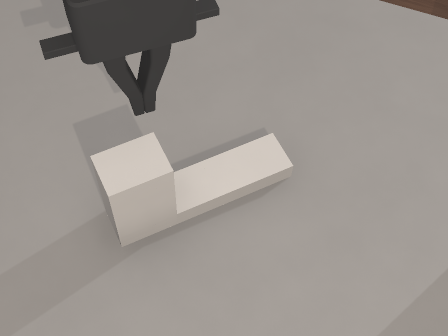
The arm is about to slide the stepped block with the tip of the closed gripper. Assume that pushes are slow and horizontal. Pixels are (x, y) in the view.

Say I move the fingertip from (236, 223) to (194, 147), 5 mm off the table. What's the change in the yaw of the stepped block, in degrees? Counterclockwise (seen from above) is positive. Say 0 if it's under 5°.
48
